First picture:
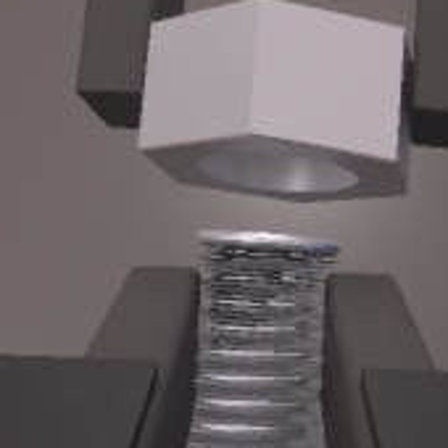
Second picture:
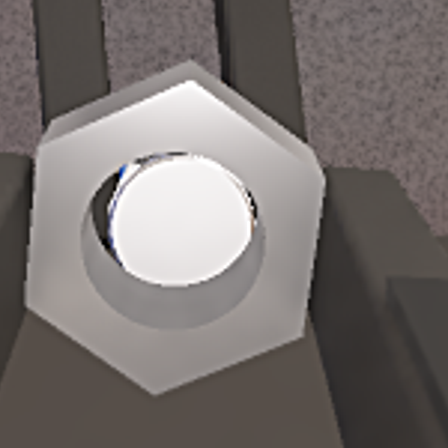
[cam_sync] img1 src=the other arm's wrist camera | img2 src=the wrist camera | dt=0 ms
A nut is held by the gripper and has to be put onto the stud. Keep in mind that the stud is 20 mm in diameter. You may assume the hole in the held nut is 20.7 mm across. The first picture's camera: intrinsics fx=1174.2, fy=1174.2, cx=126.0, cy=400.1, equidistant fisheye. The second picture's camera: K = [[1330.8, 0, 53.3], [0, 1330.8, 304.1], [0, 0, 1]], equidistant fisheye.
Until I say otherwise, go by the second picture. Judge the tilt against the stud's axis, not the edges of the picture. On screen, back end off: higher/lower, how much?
Lower, 7°

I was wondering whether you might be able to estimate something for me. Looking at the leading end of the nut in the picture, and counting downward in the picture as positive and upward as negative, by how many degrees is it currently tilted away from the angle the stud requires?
-7°

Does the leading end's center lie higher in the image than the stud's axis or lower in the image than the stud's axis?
higher

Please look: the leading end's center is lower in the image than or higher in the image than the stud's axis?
higher

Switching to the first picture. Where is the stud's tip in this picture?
(268, 236)

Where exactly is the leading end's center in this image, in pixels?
(277, 173)

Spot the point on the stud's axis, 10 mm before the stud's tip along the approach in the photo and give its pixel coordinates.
(274, 161)

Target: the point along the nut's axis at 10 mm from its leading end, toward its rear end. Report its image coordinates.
(283, 99)

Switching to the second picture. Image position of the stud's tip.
(181, 229)

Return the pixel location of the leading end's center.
(174, 206)

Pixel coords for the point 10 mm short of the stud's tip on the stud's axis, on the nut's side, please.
(181, 240)

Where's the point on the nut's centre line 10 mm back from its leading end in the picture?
(173, 227)

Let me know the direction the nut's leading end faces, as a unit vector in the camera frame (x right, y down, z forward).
[0.10, -0.31, 0.94]

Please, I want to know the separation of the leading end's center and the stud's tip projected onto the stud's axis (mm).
8.1

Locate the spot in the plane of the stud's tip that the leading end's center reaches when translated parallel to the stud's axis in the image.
(174, 198)

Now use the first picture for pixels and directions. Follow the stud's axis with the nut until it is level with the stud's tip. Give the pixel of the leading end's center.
(273, 235)

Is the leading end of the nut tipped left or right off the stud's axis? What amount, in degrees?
1° left

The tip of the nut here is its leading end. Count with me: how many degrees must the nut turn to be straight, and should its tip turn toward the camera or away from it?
7 degrees, away from the camera.
